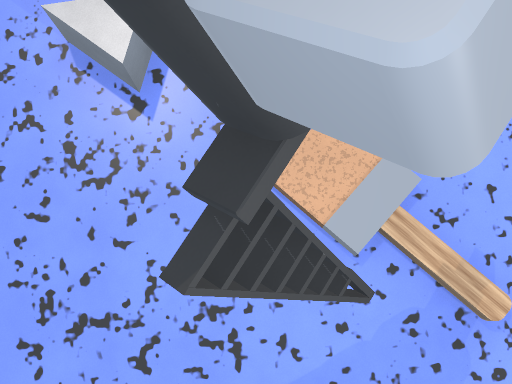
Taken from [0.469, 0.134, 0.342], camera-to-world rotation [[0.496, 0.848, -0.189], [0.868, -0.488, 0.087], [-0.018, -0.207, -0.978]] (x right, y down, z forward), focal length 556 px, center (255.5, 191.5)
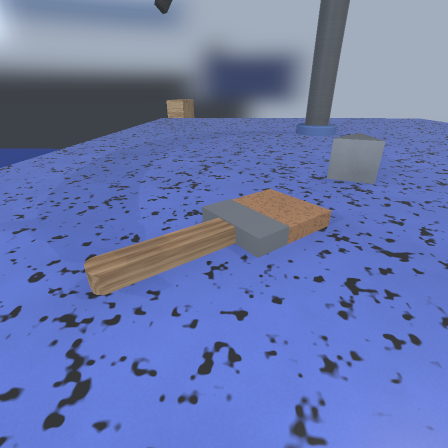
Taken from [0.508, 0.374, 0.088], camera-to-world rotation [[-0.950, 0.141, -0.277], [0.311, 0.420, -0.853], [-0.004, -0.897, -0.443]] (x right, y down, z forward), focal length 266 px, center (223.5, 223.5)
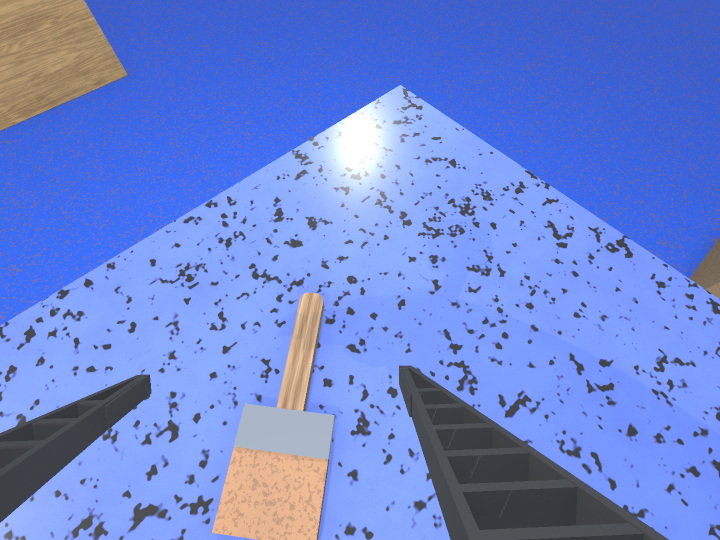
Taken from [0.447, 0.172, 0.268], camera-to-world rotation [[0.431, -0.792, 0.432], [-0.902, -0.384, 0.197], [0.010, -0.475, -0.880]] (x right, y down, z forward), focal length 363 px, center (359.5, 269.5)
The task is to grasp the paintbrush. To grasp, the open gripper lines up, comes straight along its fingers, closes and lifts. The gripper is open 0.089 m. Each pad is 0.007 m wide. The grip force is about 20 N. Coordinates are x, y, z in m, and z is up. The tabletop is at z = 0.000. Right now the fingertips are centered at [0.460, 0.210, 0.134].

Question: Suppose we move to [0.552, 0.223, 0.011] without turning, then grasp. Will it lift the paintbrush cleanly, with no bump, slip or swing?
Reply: No
